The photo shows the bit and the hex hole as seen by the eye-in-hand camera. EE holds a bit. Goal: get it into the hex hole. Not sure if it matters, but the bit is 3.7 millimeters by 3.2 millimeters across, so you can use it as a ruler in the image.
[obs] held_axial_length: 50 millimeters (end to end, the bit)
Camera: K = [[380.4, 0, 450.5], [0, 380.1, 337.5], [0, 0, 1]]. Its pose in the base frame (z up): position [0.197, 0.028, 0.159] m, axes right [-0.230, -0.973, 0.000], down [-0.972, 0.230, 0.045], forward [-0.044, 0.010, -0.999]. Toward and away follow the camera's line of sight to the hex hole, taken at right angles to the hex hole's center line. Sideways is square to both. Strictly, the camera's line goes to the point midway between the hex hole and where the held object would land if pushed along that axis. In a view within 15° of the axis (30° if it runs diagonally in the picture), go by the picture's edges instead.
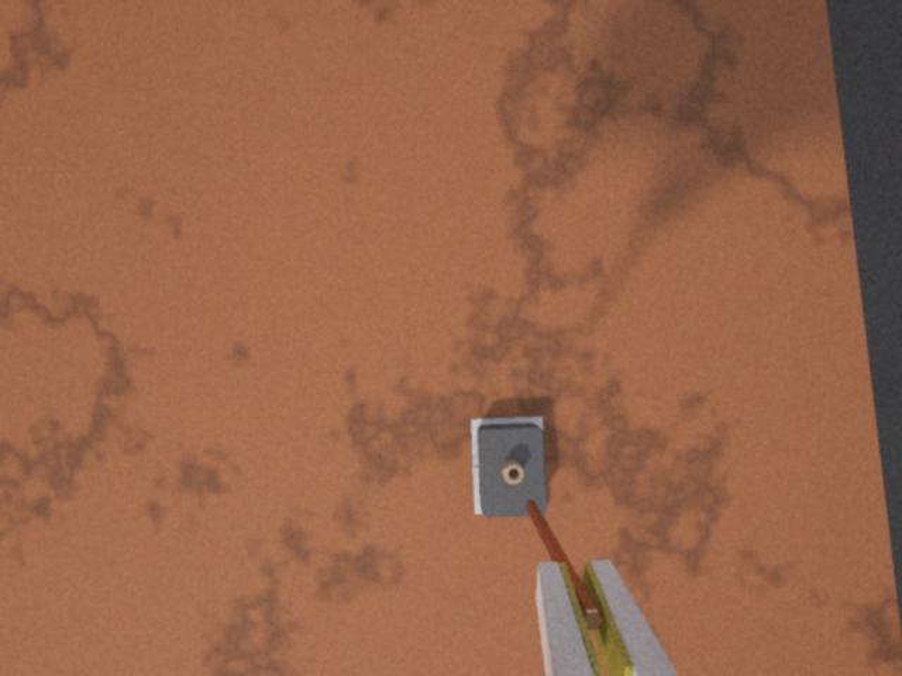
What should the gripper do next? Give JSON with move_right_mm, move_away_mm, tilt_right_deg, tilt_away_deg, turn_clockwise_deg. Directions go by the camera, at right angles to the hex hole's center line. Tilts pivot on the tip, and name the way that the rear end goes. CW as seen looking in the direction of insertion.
{"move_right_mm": -0.1, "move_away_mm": 0.1, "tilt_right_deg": 0, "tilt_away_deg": 0, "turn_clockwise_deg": 0}
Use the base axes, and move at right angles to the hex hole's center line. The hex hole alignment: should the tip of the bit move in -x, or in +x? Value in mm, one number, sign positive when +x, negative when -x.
-0.1
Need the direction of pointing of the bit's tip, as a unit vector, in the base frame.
[-0.10, 0.02, -0.99]
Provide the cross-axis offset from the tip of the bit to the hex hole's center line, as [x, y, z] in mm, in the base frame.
[-0.1, 0.1, 0.0]
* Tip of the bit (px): (530, 505)
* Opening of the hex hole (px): (513, 474)
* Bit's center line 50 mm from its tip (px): (592, 618)
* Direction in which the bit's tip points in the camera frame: [0.01, 0.06, 1.00]
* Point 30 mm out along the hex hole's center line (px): (529, 504)
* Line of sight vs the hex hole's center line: 19°
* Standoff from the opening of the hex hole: 31.3 mm
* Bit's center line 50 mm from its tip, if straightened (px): (592, 621)
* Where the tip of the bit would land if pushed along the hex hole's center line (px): (513, 473)
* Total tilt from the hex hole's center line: 0°
